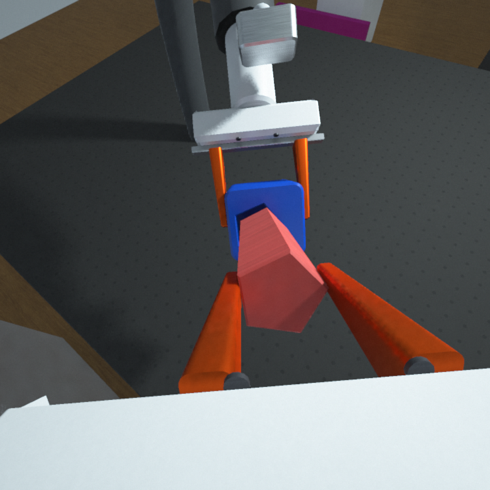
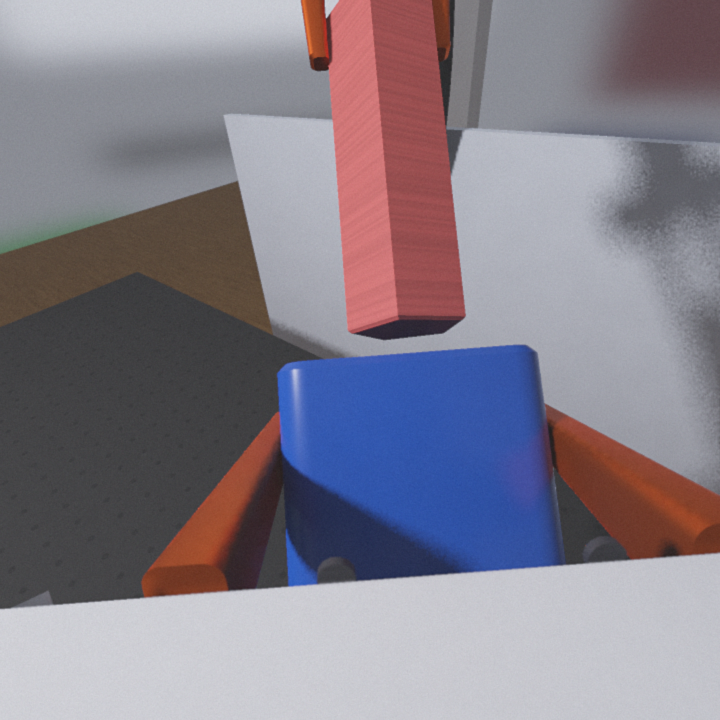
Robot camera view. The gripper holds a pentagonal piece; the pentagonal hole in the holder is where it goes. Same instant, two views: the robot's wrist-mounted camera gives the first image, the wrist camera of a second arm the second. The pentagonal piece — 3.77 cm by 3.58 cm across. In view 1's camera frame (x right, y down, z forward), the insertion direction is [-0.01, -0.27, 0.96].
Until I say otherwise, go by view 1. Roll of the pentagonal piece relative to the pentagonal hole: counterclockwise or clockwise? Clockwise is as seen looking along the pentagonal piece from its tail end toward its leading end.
counterclockwise

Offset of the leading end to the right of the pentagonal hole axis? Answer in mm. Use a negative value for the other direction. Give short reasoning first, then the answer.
Leading end at (262, 231), pentagonal hole at (257, 228)
Gap along the axis ≈ 11.9 mm
Pushed straight in, it lands at (261, 228)
Its miss has a component of 3.6 px right
Scale that way ≈ 1.16 px/mm
Offset = 3.6 / 1.16 = 3.1 mm
Final answer: 3.1

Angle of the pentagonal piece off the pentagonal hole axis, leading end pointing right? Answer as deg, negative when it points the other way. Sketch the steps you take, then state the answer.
Leading end at (262, 231)
50 mm back along its center line: (267, 248)
If it were straight, that would be at (267, 248)
The difference has a component of 0.2 px left
At about 1.56 px/mm, that's 0.2 / 1.56 = 0.1 mm
Its tail end leans asin(0.1 / 50) = 0° that way
Final answer: 0

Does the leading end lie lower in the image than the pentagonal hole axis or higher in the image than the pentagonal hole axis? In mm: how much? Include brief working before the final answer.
Leading end at (262, 231), pentagonal hole at (257, 228)
Gap along the axis ≈ 11.9 mm
Pushed straight in, it lands at (261, 228)
Its miss has a component of 0.6 px toward the top of the picture
Scale that way ≈ 1.14 px/mm
Offset = 0.6 / 1.14 = 0.5 mm
Final answer: 0.5 mm higher

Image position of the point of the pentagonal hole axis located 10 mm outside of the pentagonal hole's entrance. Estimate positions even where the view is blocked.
(258, 231)

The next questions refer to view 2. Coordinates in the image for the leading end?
(407, 330)

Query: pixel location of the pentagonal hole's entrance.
(420, 365)

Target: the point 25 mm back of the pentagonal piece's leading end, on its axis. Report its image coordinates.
(401, 257)

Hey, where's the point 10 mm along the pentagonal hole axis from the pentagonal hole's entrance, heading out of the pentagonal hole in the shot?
(417, 335)

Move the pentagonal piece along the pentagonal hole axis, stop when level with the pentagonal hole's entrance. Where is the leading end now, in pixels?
(411, 365)
